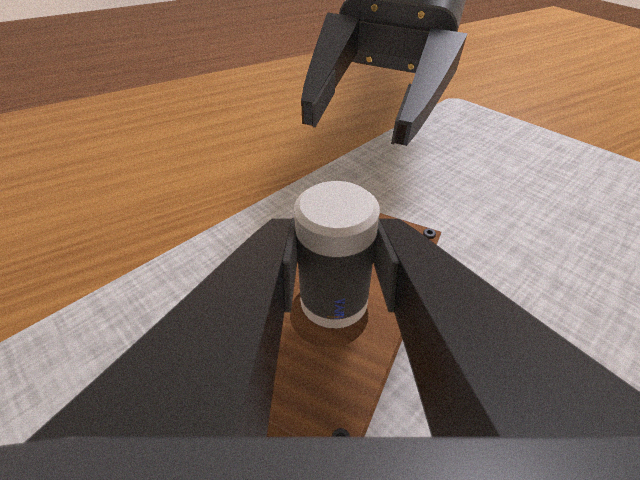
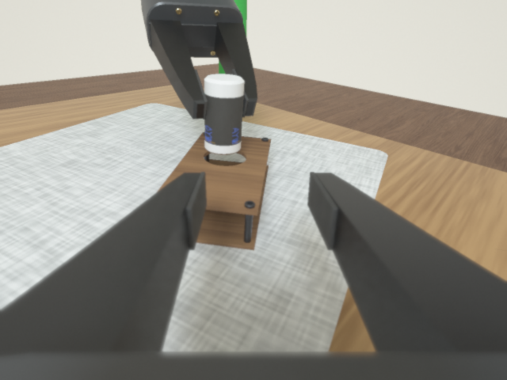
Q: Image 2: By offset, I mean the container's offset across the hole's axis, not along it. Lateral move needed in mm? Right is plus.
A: 1.9 mm
